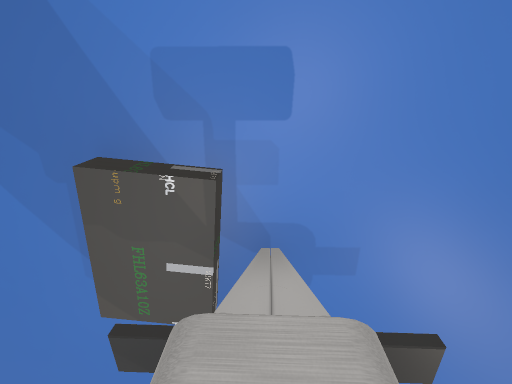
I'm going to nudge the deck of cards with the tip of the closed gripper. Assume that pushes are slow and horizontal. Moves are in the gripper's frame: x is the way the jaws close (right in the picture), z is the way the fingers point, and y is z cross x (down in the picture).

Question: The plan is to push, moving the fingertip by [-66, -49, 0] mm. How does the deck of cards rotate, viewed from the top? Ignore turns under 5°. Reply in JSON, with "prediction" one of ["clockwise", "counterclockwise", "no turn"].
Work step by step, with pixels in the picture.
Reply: The push goes from [270, 255] to [148, 177].
In the picture, it goes mostly left.
The center of mass is at [158, 247]. Projected to the push's height, it's at [160, 243].
The push's line passes above the center of mass.
Pushing left, above the center of mass, turns it counterclockwise.
Answer: {"prediction": "counterclockwise"}
